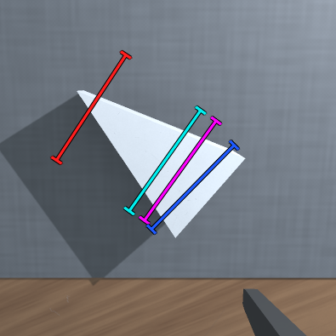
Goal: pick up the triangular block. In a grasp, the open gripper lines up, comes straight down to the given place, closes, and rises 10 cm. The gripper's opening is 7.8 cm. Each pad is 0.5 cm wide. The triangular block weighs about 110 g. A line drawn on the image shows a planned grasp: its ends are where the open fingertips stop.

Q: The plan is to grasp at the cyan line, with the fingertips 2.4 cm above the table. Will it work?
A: Yes.
